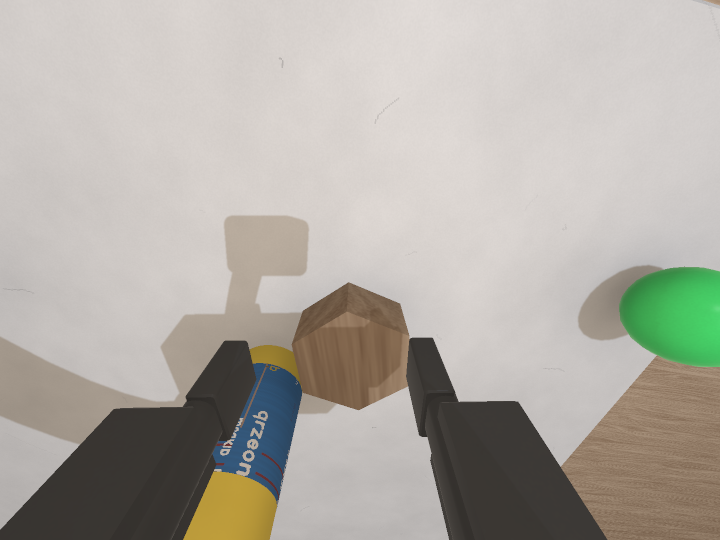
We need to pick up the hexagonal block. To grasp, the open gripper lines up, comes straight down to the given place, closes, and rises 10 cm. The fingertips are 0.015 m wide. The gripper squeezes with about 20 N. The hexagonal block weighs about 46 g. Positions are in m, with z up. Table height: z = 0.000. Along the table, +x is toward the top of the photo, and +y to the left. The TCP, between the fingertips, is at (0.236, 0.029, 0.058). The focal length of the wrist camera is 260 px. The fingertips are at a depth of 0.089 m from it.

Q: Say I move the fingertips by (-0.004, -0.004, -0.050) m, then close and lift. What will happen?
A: A finger hits the hexagonal block on the way in.

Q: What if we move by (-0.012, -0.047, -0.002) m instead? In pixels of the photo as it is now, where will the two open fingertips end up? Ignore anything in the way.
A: (387, 381) and (529, 378)

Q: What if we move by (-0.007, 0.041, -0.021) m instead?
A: (176, 337) and (300, 335)

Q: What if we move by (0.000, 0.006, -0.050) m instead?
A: (276, 290) and (378, 288)

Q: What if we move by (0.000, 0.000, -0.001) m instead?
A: (254, 357) and (406, 355)

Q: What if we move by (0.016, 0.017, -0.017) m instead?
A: (215, 296) and (356, 294)

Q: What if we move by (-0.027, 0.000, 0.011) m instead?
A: (255, 443) and (408, 440)
